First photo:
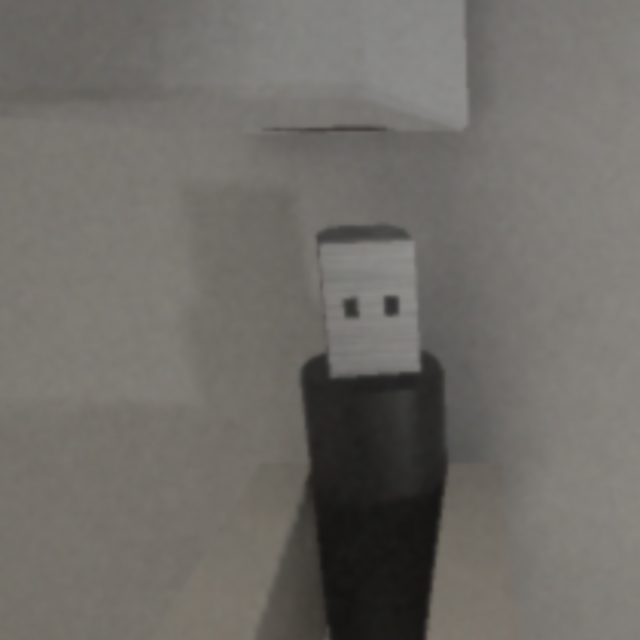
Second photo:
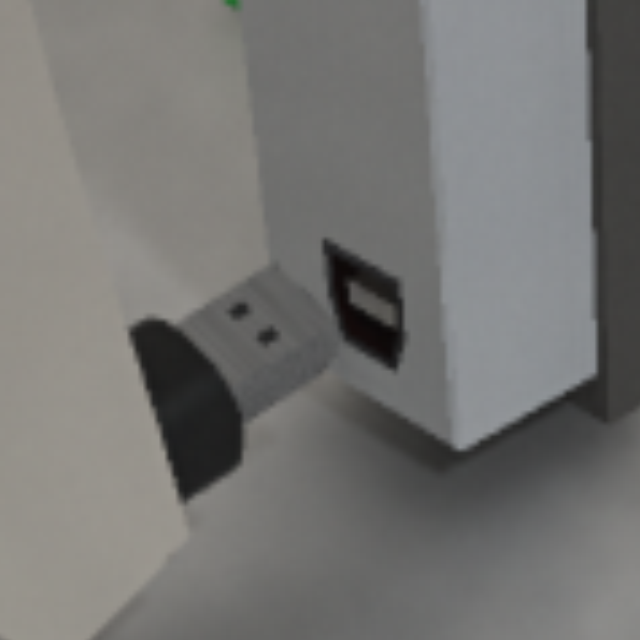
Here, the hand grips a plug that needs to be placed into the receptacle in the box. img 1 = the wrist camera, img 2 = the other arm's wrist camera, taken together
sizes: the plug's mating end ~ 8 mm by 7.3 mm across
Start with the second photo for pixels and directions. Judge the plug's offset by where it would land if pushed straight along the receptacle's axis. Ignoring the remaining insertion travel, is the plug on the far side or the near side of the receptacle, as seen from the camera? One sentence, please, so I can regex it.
It is on the near side.
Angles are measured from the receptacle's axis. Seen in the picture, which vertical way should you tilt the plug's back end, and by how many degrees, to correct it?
Up, 4°
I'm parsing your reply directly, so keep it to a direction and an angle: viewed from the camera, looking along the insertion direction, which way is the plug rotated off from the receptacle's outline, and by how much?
clockwise 16°
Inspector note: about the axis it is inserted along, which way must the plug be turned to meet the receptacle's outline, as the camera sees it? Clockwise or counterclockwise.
counterclockwise
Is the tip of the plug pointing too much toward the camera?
Yes
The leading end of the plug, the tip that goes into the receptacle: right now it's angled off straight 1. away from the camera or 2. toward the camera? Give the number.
2
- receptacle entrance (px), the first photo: (334, 129)
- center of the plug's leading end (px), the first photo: (362, 232)
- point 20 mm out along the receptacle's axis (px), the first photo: (352, 356)
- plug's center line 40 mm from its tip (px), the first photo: (390, 618)
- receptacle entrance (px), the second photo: (365, 308)
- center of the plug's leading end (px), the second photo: (306, 320)
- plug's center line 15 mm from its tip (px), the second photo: (167, 409)
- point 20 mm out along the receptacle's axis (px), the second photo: (185, 404)
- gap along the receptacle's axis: 8 mm
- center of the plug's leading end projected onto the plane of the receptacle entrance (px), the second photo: (381, 280)
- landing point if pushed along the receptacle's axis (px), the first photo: (354, 127)
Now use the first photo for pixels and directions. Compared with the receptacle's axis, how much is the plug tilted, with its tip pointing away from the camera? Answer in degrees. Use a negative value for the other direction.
-6
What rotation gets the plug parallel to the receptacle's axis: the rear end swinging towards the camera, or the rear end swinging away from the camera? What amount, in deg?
towards, 6 degrees
